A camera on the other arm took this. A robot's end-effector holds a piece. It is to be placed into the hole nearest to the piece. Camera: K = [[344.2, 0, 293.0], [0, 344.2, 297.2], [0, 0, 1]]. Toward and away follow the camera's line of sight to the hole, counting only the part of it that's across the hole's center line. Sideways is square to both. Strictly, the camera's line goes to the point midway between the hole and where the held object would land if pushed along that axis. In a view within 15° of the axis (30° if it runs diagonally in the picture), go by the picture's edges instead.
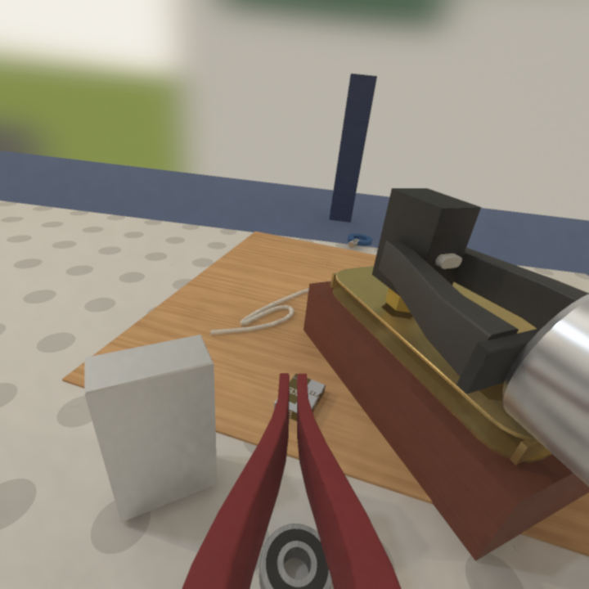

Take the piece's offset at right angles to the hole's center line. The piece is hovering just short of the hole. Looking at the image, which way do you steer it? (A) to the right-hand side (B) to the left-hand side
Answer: B
